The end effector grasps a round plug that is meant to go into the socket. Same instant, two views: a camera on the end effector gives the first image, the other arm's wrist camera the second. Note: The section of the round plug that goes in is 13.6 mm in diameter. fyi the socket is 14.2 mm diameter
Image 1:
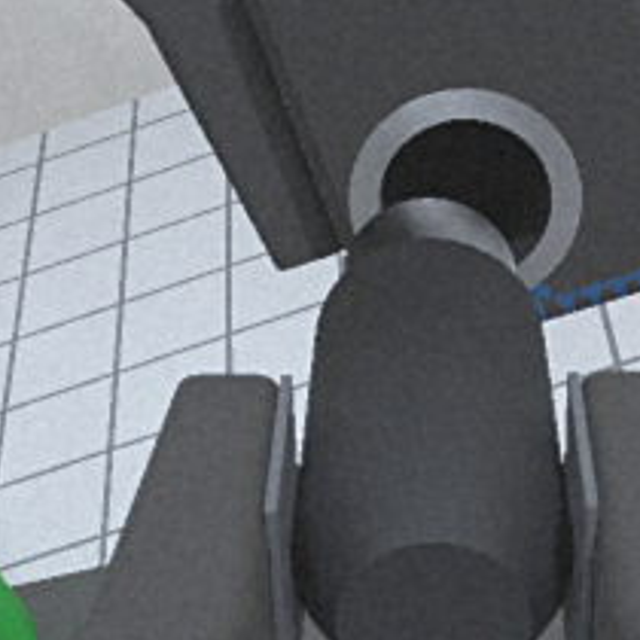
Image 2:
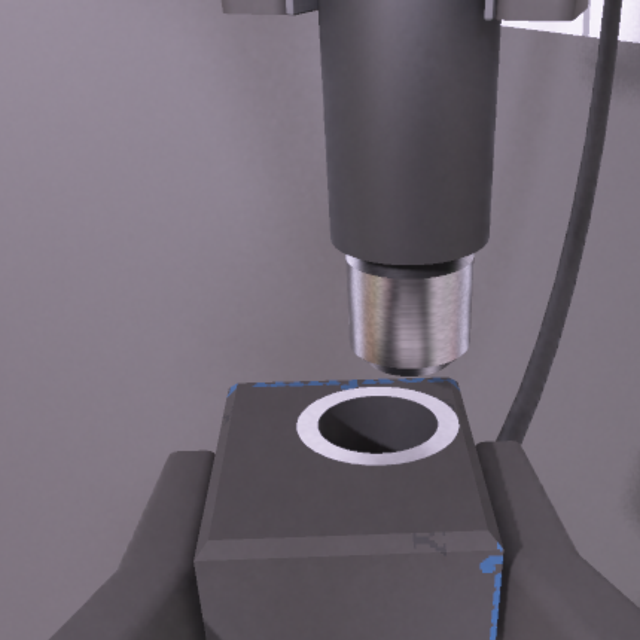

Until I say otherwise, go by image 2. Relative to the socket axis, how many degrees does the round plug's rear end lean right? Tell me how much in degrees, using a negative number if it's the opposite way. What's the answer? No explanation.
-1

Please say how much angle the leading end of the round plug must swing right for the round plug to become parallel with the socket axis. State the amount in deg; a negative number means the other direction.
-1

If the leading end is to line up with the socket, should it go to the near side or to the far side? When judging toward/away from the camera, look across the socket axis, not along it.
near side

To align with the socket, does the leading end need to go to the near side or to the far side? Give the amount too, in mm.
1.8 mm to the near side

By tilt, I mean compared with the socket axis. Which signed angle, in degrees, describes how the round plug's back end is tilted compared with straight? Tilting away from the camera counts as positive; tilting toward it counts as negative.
-2°
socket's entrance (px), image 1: (465, 201)
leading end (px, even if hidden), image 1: (428, 271)
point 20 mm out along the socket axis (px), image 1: (472, 309)
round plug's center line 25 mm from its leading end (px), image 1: (430, 414)
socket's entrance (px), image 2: (377, 423)
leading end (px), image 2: (409, 356)
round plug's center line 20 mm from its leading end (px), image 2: (409, 176)
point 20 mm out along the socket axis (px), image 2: (376, 254)
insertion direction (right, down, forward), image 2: [0.00, 0.82, 0.57]
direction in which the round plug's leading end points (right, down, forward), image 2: [0.02, 0.80, 0.60]
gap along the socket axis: 7.6 mm
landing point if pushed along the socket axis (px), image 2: (408, 416)
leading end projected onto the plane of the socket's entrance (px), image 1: (428, 232)
